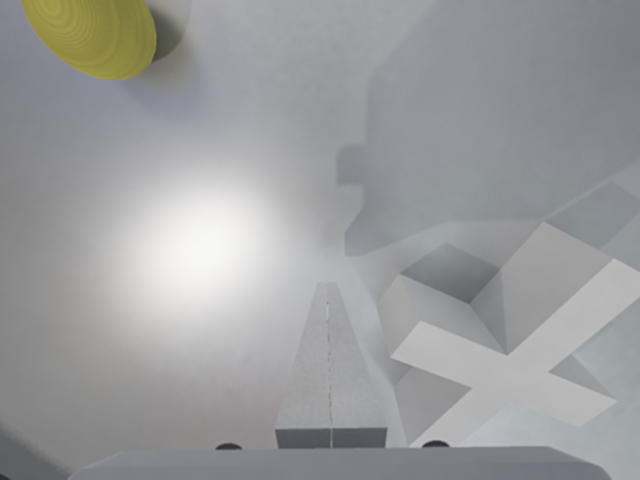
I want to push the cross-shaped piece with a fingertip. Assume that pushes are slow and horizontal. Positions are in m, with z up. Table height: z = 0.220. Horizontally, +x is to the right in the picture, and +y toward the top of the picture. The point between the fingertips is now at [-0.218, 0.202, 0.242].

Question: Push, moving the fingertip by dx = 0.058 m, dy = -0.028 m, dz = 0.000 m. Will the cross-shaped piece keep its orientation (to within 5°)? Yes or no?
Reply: Yes
